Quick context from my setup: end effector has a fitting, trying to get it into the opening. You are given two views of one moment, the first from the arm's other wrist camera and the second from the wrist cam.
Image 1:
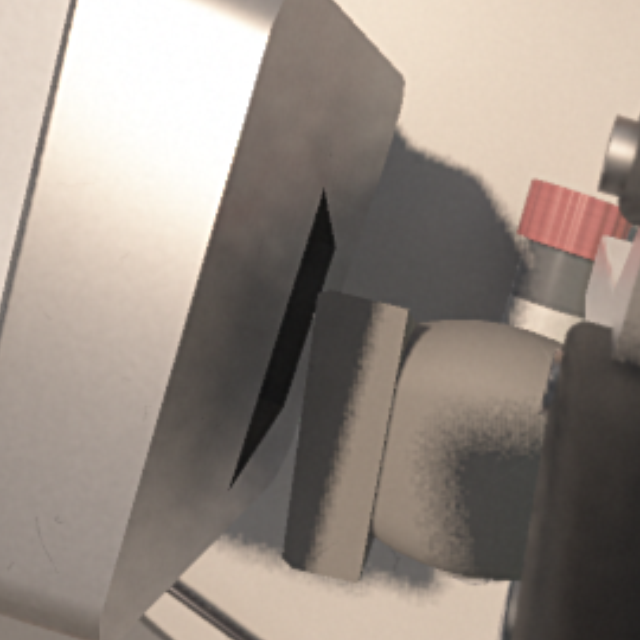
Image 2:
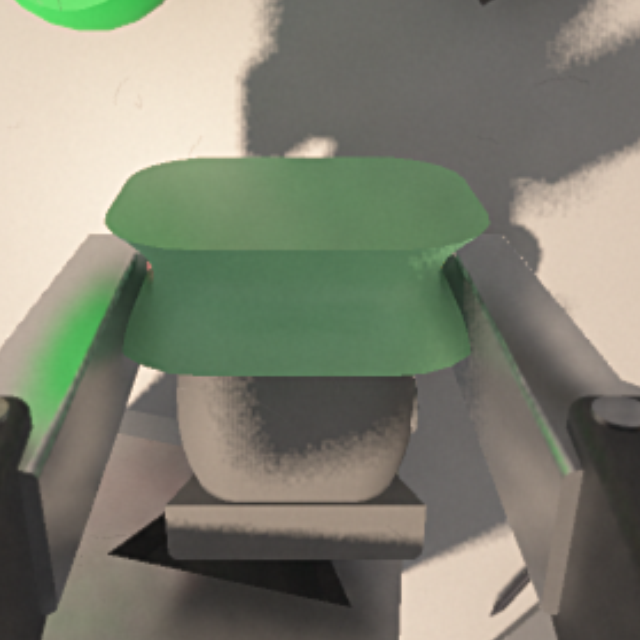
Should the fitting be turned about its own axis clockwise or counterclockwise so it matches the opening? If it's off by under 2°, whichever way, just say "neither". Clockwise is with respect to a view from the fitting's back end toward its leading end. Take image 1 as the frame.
Clockwise
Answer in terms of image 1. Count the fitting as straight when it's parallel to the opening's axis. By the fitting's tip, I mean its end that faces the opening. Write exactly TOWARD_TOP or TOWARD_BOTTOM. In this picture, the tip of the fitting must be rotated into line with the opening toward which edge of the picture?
TOWARD_TOP
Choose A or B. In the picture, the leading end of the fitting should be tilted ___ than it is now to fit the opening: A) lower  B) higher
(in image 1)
B
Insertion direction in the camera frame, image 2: [-0.14, 0.91, 0.40]
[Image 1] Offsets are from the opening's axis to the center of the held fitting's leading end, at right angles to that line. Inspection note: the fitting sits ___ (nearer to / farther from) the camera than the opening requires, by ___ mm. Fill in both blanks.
Farther from, 2 mm
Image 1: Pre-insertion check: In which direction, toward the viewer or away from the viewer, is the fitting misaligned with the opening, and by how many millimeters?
Away from the viewer, 2 mm
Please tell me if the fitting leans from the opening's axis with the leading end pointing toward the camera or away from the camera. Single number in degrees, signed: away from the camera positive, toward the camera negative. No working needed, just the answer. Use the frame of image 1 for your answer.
+4
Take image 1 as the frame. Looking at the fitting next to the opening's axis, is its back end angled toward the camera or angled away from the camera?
Toward
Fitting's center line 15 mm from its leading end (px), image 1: (439,442)
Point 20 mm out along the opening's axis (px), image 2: (254,431)
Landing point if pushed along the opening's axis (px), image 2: (290,552)
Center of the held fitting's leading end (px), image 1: (317,412)
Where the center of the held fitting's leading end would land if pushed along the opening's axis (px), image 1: (274,396)
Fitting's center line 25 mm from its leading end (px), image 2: (295,376)
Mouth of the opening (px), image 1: (292,337)
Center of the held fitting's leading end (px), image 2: (294,525)
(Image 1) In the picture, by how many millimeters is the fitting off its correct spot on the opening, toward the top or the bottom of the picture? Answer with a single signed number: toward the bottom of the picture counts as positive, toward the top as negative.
+7 mm
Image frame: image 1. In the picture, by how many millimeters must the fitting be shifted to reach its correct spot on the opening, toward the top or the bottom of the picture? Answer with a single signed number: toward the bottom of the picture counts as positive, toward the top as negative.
-7 mm
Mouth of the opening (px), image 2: (238,544)
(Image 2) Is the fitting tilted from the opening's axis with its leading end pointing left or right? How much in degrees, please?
8° right
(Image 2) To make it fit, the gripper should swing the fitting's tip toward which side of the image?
Left
